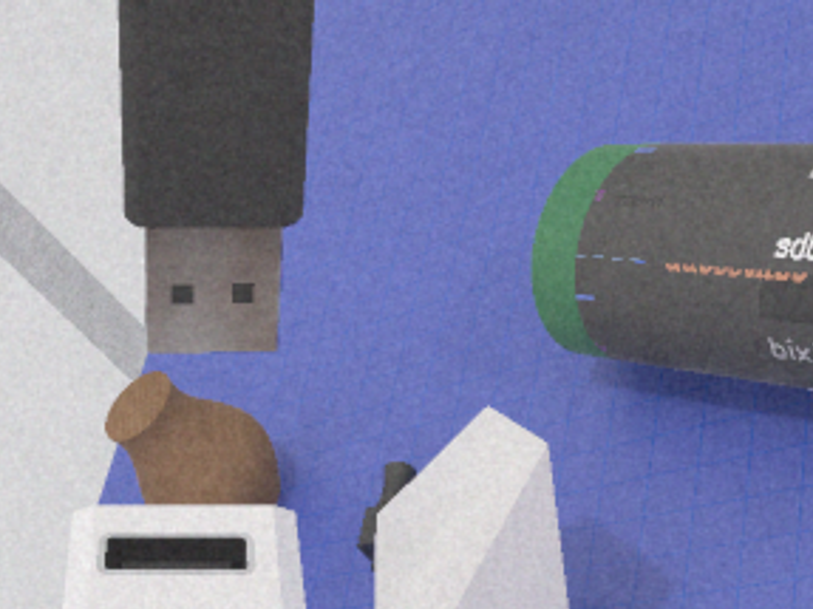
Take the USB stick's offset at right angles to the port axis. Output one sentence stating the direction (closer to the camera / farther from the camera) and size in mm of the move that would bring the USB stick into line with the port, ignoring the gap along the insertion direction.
Move it 16.1 mm closer to the camera.

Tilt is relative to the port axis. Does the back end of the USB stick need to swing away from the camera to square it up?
No

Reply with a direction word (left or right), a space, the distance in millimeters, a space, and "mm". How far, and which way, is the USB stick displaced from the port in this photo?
right 3.1 mm

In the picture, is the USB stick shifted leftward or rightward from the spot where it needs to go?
It's shifted rightward.
